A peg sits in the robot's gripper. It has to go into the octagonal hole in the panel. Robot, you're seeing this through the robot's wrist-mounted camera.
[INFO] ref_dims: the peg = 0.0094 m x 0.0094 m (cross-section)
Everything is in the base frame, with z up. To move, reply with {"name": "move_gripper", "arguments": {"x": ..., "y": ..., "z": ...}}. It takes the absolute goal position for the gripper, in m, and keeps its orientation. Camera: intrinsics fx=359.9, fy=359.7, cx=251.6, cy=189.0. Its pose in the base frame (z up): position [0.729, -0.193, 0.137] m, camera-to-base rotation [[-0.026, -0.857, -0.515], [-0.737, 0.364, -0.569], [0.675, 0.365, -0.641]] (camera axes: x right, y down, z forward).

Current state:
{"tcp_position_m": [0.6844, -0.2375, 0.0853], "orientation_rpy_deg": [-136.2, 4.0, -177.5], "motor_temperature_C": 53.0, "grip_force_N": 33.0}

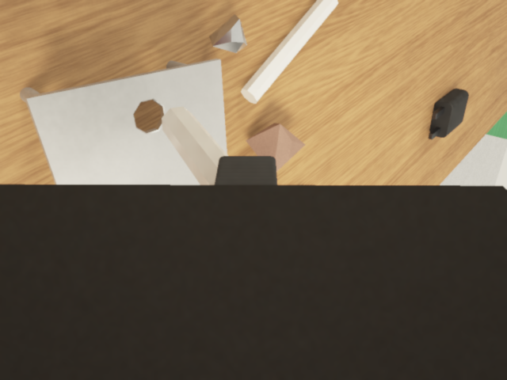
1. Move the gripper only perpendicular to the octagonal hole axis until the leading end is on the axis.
{"name": "move_gripper", "arguments": {"x": 0.6816, "y": -0.2376, "z": 0.0853}}
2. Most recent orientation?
[-136.2, 4.0, -177.5]
